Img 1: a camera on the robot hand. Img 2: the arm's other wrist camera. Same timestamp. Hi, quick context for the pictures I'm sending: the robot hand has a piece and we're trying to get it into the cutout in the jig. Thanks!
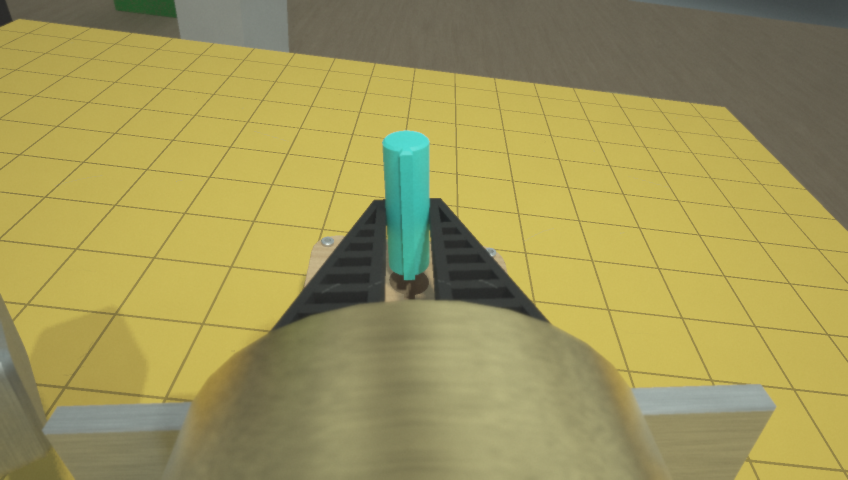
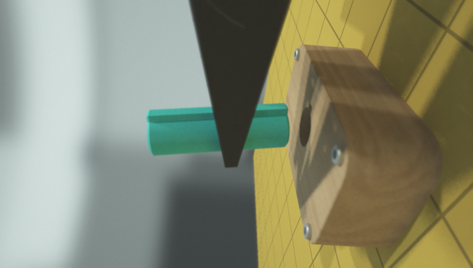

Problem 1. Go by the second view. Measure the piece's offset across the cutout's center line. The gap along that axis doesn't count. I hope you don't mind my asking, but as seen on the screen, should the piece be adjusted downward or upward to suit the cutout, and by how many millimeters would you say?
Upward, 0.7 mm

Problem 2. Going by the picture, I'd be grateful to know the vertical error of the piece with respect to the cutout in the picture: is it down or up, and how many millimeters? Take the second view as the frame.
Down, 0.7 mm

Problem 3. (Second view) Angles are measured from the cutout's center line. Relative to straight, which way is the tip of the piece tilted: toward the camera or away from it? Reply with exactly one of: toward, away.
away

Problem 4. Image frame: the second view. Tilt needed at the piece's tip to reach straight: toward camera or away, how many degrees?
Toward, 3°

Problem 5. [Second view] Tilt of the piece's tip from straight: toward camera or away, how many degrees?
Away, 3°

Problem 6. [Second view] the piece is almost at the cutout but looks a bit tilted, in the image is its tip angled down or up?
its tip is angled up.
